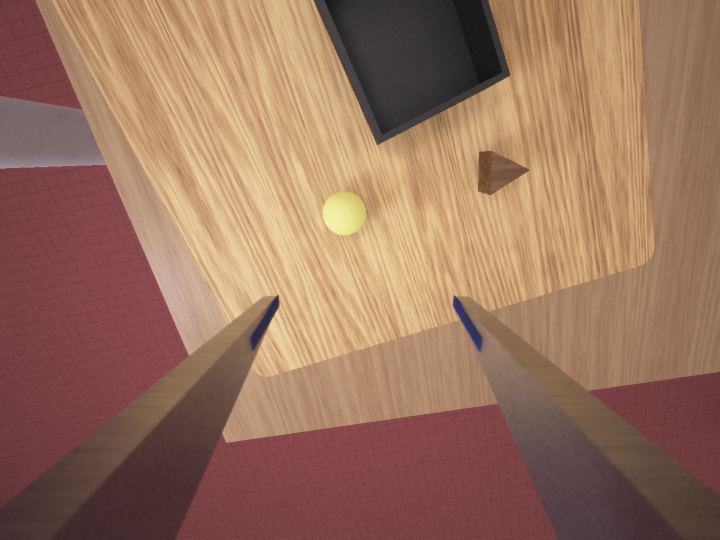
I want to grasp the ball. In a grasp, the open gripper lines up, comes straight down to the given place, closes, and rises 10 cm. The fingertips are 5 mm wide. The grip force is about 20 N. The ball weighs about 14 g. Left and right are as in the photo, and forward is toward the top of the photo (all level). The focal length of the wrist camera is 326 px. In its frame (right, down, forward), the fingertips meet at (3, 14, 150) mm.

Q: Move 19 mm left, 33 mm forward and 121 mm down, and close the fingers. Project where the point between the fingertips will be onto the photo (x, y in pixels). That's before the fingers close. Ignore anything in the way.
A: (342, 195)

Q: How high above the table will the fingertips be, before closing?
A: 27 mm

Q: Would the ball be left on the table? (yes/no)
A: yes

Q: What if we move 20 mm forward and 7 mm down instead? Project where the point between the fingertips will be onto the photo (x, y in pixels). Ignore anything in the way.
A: (366, 253)

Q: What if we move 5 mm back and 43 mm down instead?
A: (365, 278)

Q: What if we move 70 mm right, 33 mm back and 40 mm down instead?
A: (481, 322)

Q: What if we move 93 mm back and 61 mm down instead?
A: (365, 381)

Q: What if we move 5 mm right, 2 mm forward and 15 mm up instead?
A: (377, 310)

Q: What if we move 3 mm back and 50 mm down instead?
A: (365, 270)

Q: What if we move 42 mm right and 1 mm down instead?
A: (457, 300)

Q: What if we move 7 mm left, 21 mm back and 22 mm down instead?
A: (351, 318)
